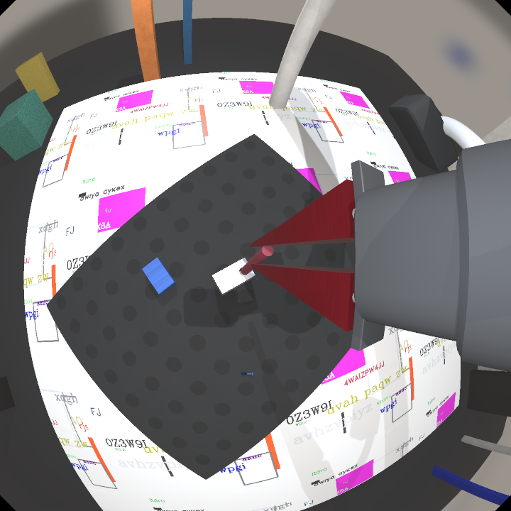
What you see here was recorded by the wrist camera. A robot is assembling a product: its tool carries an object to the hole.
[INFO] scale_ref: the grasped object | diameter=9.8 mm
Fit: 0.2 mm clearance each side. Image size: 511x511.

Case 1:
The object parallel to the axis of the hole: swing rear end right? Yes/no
No
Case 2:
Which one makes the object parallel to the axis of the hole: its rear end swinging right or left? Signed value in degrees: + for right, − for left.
-6
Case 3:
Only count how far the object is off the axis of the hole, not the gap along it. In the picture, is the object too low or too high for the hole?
It's too low in the picture.
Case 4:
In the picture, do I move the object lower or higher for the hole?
Move it higher in the picture.
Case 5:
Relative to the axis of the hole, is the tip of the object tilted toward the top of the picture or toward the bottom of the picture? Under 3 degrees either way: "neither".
neither
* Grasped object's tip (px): [244, 270]
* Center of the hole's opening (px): [243, 271]
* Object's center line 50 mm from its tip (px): [256, 260]
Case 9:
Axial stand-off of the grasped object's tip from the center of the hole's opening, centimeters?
Unclear when looking along the axis: about 0.00 to 2.40 cm. A side view would help.
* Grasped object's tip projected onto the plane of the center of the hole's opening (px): [243, 273]
